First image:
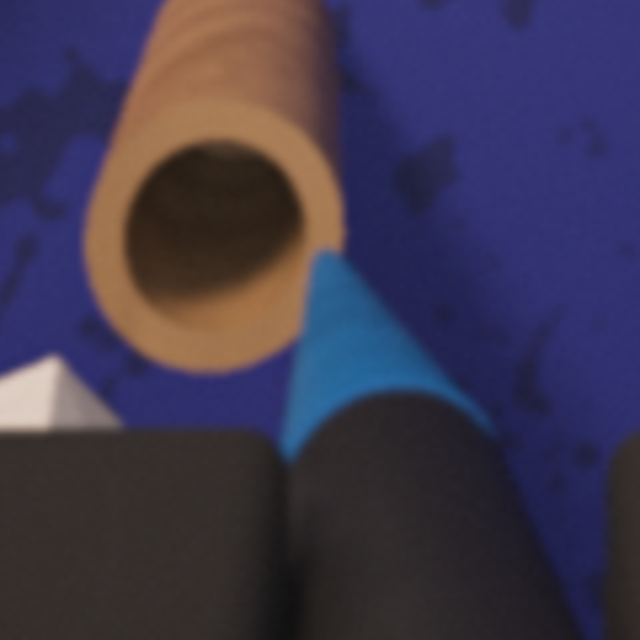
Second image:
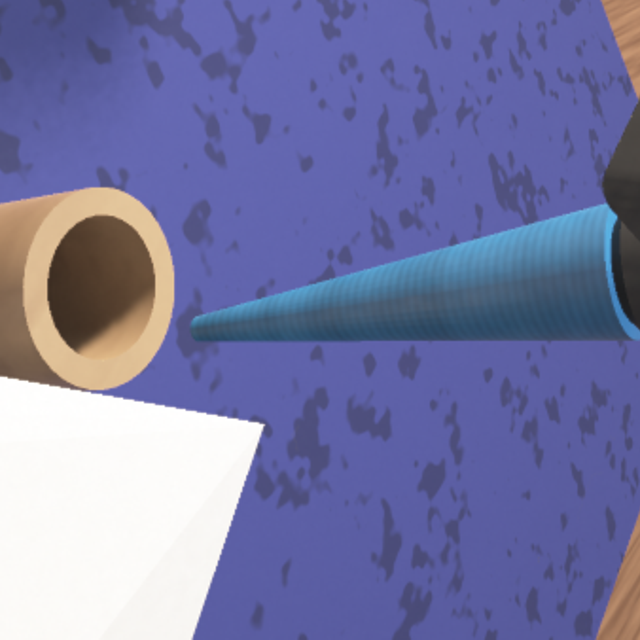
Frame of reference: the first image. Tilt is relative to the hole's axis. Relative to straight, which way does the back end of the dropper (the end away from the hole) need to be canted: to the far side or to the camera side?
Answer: Far side
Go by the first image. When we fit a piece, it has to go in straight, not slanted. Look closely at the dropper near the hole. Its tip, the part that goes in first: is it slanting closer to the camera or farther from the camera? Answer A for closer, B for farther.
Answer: B
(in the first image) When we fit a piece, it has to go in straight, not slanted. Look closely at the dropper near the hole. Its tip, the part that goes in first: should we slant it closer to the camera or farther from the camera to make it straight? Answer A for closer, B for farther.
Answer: A
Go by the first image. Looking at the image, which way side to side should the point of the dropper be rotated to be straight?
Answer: Right
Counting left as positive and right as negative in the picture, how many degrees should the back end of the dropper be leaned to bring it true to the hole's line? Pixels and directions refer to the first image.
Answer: 4°
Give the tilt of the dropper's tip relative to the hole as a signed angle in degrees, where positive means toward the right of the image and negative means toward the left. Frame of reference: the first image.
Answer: -4°
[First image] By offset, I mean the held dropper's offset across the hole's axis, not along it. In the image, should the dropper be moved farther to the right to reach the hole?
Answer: No
